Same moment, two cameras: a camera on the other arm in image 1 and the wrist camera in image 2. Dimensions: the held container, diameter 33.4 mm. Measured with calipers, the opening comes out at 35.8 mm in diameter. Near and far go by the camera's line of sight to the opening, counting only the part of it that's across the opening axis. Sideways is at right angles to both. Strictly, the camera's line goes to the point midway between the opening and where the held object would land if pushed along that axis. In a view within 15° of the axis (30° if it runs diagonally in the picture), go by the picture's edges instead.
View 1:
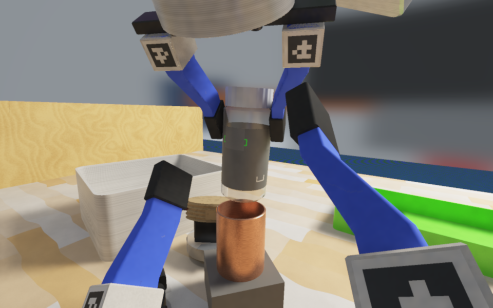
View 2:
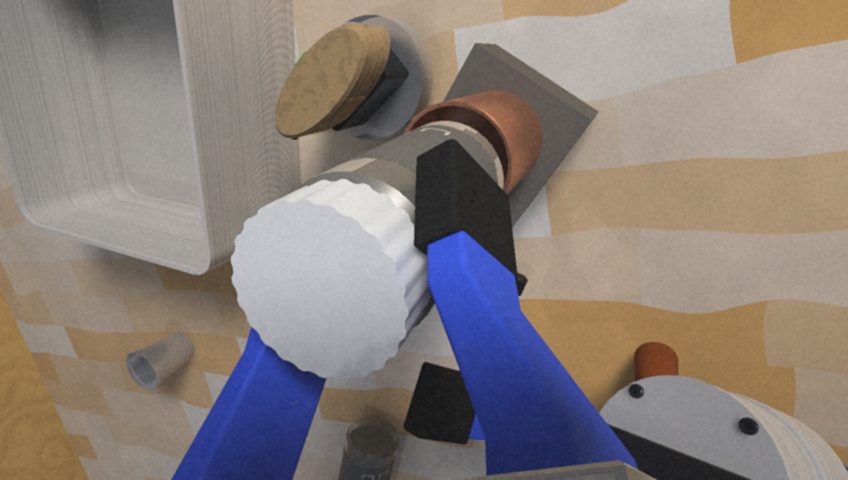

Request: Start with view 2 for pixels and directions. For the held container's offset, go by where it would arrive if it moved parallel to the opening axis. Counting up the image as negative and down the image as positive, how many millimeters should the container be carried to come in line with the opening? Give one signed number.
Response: -3.0 mm
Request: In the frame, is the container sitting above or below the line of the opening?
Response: Below
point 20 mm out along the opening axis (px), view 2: [428, 177]
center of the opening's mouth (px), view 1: [241, 208]
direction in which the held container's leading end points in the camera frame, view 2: [0.33, -0.36, 0.87]
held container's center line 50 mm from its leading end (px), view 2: [380, 237]
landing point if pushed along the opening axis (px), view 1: [243, 210]
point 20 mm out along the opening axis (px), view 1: [241, 183]
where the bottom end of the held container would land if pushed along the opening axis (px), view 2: [462, 168]
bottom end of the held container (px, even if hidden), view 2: [448, 177]
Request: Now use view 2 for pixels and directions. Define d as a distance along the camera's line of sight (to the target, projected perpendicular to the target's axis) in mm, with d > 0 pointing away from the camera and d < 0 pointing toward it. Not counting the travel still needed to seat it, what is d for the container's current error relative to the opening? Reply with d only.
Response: -2.0
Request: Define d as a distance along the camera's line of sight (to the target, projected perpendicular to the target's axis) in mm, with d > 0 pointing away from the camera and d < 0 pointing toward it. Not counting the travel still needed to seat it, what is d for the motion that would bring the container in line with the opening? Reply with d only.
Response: 2.0
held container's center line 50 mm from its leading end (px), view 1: [247, 126]
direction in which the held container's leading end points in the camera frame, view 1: [-0.06, 0.97, 0.25]
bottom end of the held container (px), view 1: [243, 193]
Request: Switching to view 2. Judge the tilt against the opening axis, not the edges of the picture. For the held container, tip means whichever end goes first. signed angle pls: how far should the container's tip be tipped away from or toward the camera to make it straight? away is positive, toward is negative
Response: -3°
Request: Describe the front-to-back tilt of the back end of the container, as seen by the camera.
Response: Leaning toward the camera
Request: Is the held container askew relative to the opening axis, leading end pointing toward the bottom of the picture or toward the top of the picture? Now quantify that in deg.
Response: up, 3 degrees
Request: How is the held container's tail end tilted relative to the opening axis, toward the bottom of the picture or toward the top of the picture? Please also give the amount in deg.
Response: down, 3 degrees
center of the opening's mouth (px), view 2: [452, 163]
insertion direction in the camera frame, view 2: [0.40, -0.33, 0.85]
